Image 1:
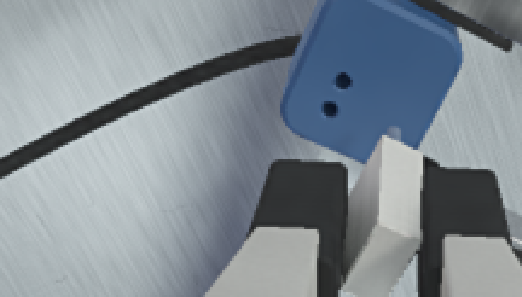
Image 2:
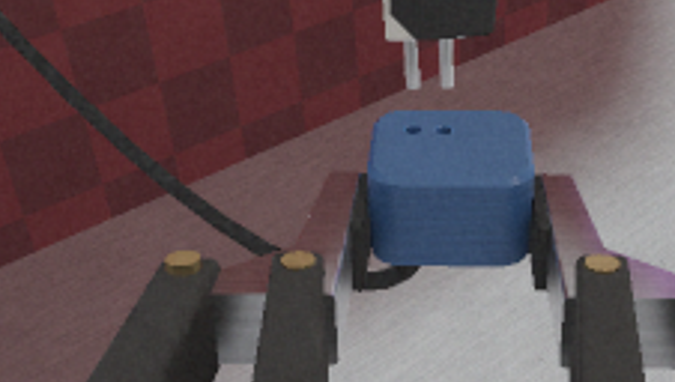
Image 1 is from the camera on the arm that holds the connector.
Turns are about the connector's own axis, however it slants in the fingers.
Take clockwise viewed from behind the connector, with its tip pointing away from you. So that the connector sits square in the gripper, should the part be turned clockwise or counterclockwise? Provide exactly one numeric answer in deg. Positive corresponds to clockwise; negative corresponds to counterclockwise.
-25
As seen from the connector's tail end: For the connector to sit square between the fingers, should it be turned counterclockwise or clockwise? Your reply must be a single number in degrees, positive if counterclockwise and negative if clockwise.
25
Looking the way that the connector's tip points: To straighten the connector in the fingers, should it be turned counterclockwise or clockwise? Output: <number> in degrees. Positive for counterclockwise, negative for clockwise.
25
